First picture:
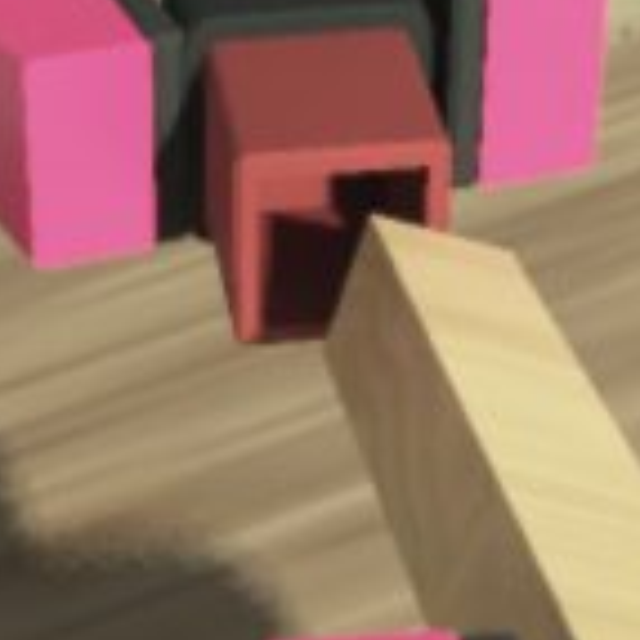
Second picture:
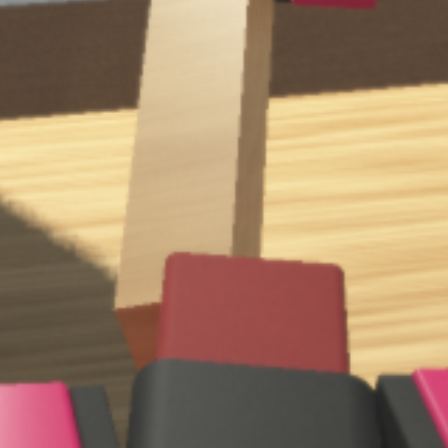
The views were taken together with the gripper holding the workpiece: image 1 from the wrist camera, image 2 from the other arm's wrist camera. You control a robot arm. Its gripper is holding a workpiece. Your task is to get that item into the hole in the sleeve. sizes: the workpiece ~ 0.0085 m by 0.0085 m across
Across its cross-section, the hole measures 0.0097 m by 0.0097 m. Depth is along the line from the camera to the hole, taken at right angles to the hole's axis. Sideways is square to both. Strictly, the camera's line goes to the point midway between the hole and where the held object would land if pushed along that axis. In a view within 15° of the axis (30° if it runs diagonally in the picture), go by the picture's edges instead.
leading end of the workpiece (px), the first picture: (415, 302)
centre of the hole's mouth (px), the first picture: (342, 248)
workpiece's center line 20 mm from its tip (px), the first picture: (478, 431)
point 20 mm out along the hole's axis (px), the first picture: (398, 433)
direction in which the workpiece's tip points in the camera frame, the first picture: [-0.02, -0.47, 0.88]
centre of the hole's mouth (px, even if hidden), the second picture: (245, 327)
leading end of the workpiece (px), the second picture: (185, 340)
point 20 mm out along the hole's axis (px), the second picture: (246, 187)
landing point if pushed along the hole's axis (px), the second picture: (184, 354)
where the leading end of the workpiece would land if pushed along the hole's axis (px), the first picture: (410, 287)

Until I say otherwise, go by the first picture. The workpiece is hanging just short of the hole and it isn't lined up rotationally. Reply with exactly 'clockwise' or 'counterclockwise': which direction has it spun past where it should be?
clockwise

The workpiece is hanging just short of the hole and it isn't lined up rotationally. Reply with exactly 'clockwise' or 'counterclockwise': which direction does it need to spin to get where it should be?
counterclockwise

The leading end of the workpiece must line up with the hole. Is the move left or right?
left

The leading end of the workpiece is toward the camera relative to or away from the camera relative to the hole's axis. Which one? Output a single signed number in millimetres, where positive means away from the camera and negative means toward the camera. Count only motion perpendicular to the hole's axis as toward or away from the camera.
+3.9

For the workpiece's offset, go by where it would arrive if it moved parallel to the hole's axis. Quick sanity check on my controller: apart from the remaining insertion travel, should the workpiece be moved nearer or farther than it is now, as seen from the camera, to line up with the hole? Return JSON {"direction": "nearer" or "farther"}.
{"direction": "nearer"}

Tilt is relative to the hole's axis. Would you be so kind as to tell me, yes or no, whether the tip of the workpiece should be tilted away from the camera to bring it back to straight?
No

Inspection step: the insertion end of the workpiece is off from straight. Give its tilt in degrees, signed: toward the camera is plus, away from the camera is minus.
-10.1°
